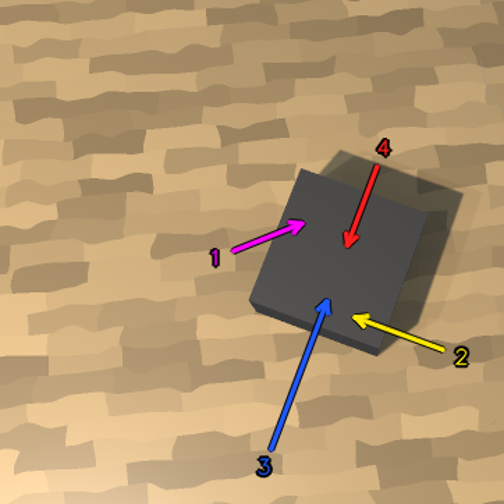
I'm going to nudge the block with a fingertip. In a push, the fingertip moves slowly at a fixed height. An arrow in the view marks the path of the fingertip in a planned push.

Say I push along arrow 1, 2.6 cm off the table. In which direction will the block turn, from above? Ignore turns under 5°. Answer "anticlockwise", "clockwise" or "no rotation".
clockwise
